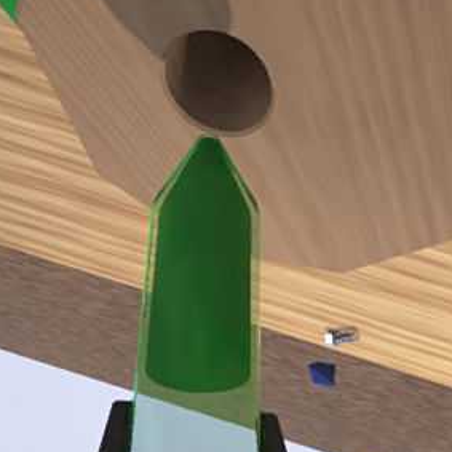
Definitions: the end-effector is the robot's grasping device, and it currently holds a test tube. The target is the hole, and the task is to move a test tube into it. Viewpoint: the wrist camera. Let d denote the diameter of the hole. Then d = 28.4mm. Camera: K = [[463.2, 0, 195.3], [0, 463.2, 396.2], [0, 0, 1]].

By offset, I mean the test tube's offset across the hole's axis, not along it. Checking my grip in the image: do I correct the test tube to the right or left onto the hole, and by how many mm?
Left, 3 mm
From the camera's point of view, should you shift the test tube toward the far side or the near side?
The near side
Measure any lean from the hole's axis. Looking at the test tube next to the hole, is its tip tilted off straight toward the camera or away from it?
Its tip is tilted off away from the camera.
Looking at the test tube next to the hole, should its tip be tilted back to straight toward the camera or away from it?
Its tip should be tilted back toward the camera.
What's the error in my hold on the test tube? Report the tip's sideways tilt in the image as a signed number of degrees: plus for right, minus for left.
-13°
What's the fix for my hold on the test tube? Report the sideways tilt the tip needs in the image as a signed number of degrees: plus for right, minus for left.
13°
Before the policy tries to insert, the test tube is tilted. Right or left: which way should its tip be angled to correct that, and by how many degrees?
Right, 13 degrees
